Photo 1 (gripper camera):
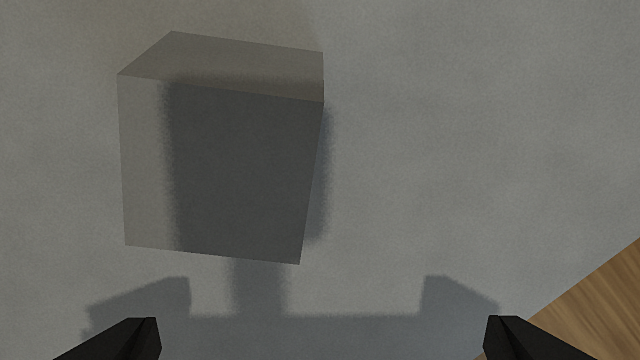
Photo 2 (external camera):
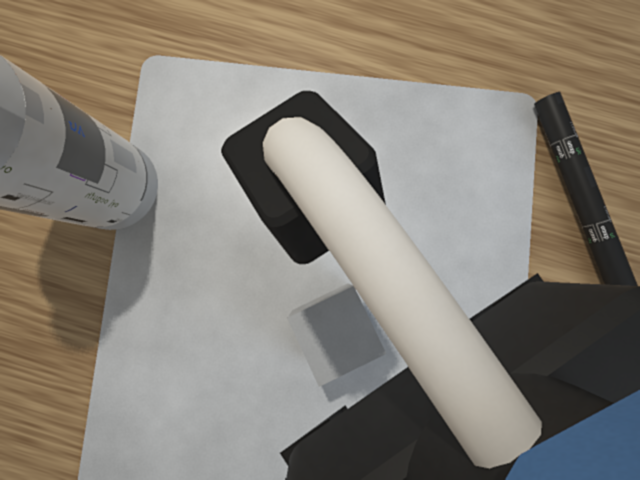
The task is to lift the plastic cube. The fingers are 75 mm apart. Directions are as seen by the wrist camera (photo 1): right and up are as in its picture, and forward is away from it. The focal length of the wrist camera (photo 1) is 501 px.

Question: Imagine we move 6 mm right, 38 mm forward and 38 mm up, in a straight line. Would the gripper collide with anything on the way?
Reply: Yes

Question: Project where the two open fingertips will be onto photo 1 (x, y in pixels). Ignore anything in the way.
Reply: (220, 169) and (464, 168)

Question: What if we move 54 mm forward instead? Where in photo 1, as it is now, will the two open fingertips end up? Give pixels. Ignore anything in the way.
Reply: (210, 282) and (432, 281)

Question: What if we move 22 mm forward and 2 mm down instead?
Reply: (185, 315) and (458, 314)
